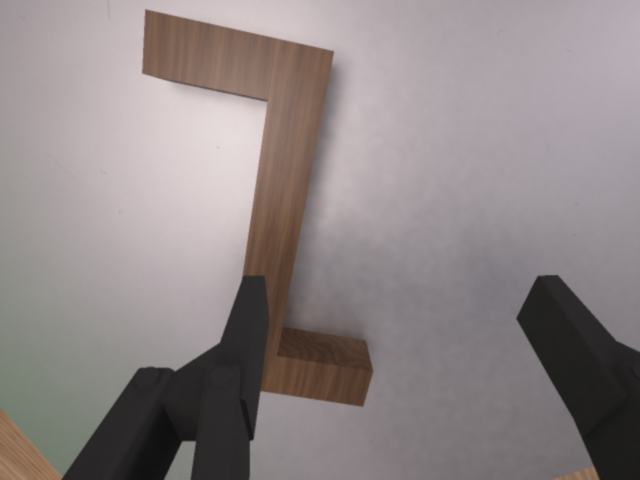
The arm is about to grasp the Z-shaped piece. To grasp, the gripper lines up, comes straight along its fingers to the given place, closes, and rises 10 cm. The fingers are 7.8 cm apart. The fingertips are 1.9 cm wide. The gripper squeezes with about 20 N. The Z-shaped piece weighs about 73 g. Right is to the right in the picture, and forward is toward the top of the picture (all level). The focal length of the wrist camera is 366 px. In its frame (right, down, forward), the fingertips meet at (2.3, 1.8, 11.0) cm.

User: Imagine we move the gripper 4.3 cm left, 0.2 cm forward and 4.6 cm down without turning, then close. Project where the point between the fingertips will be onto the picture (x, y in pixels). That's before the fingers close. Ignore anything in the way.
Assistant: (270, 243)

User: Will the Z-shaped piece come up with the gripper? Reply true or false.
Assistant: true

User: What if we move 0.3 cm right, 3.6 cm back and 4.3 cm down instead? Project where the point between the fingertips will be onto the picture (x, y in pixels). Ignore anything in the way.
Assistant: (378, 326)

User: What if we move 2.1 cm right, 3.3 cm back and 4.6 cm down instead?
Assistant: (416, 317)

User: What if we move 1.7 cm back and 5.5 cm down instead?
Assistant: (369, 278)
